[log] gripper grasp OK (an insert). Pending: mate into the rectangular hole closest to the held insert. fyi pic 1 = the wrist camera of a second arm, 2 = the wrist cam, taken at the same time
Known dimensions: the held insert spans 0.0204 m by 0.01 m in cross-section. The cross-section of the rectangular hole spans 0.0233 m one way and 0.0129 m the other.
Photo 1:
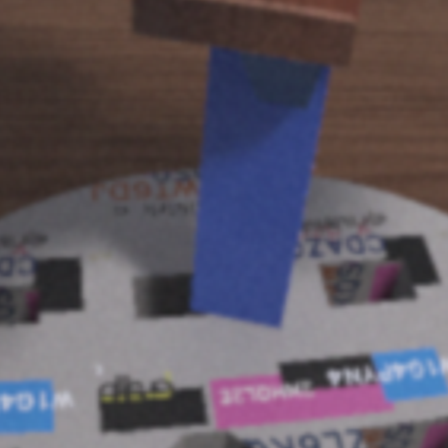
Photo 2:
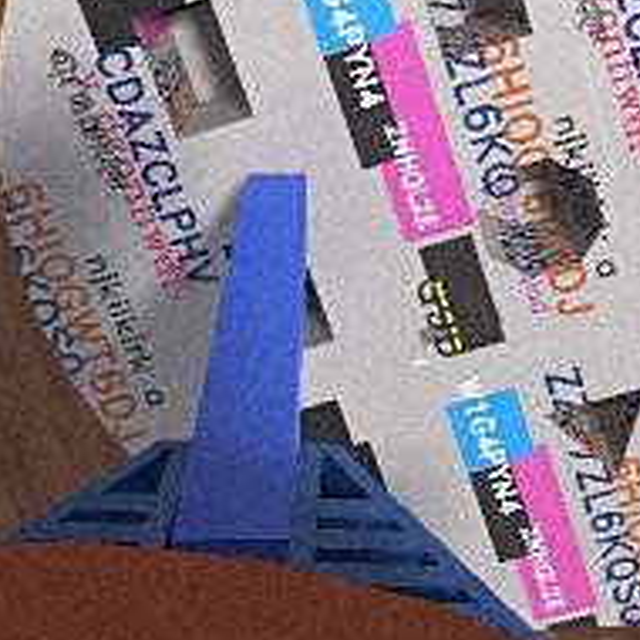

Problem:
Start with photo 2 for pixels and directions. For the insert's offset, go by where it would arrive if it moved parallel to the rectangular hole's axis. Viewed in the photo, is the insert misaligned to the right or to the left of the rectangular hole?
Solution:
Left
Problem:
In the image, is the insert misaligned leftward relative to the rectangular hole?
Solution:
Yes
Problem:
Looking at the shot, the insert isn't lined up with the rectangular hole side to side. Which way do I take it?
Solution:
Right
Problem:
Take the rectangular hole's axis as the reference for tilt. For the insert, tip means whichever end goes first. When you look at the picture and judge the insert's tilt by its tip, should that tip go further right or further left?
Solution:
The tip should go further right.
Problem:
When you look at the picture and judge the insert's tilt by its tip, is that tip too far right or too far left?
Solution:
The tip is too far left.
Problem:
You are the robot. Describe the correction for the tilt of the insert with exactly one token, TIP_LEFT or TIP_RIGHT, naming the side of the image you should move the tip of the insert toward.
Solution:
TIP_RIGHT
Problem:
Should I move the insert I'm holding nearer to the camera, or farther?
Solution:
I should move it farther.
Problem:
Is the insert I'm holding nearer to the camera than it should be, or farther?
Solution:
It's nearer than it should be.
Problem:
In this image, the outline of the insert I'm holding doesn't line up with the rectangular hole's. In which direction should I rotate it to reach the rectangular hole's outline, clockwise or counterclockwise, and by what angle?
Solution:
Counterclockwise, 20°.
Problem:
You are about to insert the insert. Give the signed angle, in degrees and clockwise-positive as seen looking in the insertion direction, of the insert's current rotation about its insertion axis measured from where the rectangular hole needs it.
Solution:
+20°
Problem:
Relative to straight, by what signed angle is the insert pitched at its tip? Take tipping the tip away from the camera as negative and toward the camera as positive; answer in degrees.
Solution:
-2°
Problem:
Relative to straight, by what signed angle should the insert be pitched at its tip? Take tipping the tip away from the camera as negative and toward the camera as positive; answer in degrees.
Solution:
+2°
